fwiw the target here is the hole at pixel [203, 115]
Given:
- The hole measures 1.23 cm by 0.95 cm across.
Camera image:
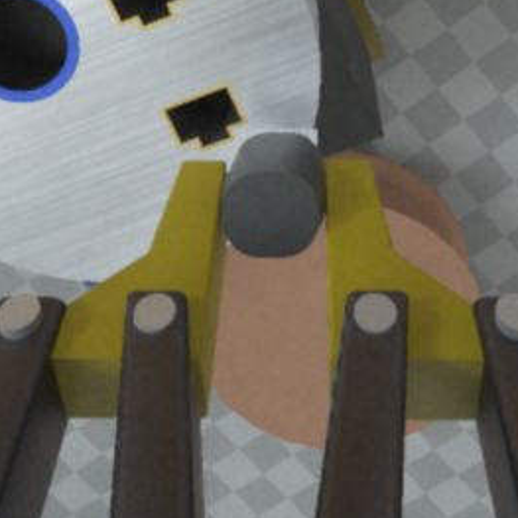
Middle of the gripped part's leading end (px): (283, 148)
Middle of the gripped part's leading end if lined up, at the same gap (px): (198, 133)
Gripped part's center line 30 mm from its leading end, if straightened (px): (275, 260)
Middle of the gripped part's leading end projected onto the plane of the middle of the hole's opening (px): (285, 130)

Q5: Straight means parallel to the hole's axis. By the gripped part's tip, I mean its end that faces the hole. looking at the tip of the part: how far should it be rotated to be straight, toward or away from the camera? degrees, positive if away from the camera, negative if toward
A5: -16.5°

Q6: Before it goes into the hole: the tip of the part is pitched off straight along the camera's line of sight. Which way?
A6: Away from the lens

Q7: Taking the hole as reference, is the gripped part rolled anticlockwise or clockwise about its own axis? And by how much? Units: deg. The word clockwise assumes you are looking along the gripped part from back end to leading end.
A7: Clockwise, 21.2°

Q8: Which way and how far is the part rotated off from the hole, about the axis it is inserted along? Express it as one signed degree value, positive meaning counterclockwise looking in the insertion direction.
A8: -21.2°

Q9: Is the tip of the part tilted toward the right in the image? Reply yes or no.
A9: yes
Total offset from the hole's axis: 1.50 cm
